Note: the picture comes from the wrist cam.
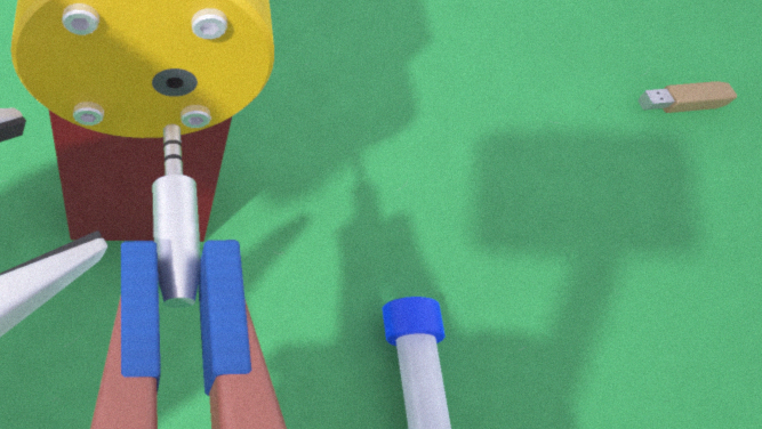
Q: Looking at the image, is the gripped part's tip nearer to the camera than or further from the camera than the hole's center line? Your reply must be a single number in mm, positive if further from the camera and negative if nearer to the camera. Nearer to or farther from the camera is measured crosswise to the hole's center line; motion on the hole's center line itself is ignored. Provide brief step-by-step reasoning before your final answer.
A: Tip at [171, 127], hole at [174, 82]
Gap along the axis ≈ 11.6 mm
Pushed straight in, it lands at [171, 83]
Its miss has a component of 0.4 px further from the camera
Scale that way ≈ 2.82 px/mm
Offset = 0.4 / 2.82 = 0.1 mm
=> +0.1
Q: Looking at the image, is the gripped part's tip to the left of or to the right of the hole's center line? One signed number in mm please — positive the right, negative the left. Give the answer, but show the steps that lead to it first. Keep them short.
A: Tip at [171, 127], hole at [174, 82]
Gap along the axis ≈ 11.6 mm
Pushed straight in, it lands at [171, 83]
Its miss has a component of 3.3 px to the left
Scale that way ≈ 4.6 px/mm
Offset = 3.3 / 4.6 = 0.7 mm
=> -0.7
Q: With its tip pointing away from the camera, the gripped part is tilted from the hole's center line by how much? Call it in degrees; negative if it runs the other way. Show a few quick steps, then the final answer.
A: Tip at [171, 127]
30 mm back along its center line: [177, 260]
If it were straight, that would be at [172, 260]
The difference has a component of 0.2 px nearer to the camera
At about 2.12 px/mm, that's 0.2 / 2.12 = 0.1 mm
Its tail end leans asin(0.1 / 30) = 0° that way
=> 0
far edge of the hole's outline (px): [174, 88]
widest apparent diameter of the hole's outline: 18 px
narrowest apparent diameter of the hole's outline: 11 px
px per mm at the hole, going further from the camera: 2.8
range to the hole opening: 15.0 cm
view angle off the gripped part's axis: 56°
